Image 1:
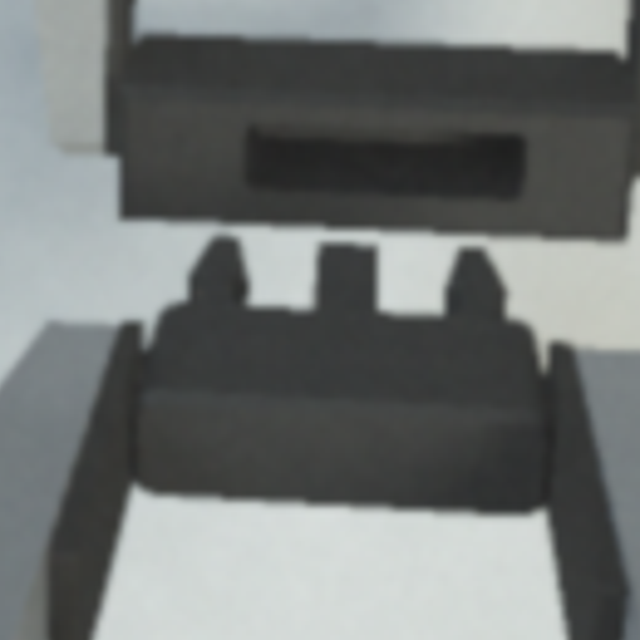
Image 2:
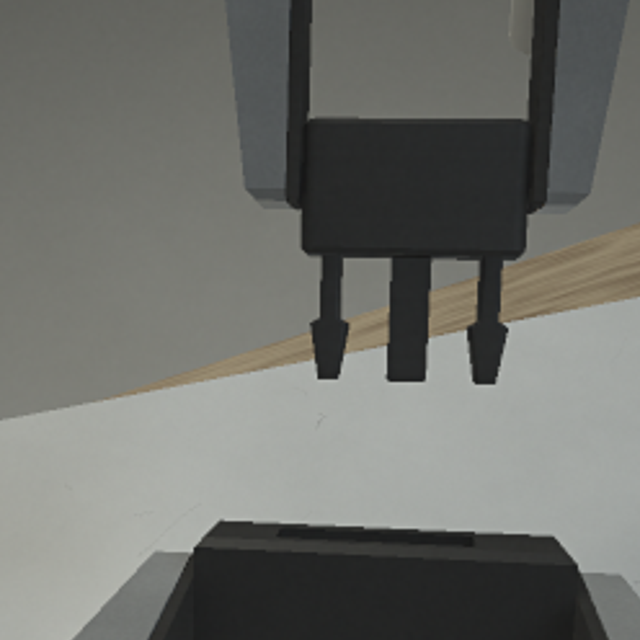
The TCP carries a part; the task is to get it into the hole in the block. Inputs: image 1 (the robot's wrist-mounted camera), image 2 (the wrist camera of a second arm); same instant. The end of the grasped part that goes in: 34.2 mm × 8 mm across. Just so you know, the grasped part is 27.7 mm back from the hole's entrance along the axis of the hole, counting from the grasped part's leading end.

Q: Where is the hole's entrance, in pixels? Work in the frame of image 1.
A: [384, 162]
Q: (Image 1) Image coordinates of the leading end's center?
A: [346, 273]
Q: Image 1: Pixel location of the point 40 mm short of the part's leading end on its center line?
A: [339, 441]
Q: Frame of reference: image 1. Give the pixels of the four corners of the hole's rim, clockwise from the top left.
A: [245, 122], [529, 134], [523, 201], [243, 189]
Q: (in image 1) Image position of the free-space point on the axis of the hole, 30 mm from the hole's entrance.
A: [385, 252]
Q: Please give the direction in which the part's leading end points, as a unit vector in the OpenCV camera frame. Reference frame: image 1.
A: [0.09, -0.35, 0.93]
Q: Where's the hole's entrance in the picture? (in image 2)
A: [375, 537]
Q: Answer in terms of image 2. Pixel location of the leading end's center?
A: [405, 380]
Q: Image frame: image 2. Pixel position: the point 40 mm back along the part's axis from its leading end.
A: [416, 145]
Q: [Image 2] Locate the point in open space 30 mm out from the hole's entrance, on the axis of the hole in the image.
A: [382, 367]
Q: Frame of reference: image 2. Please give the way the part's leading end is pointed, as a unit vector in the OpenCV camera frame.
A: [-0.03, 0.99, 0.16]
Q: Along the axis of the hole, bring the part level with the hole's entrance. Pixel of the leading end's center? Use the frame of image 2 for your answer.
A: [398, 534]
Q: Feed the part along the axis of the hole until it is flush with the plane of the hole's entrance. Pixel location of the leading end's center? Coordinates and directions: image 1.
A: [350, 187]
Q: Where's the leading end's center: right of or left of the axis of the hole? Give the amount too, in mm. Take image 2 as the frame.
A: Right, 4 mm
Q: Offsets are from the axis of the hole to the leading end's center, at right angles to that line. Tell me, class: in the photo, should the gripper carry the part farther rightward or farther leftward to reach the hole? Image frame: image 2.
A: It should carry it farther leftward.
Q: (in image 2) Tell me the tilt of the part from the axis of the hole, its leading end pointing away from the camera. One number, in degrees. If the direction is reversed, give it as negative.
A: 0
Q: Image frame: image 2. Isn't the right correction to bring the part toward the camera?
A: Yes
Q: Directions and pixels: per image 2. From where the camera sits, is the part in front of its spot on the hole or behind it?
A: behind
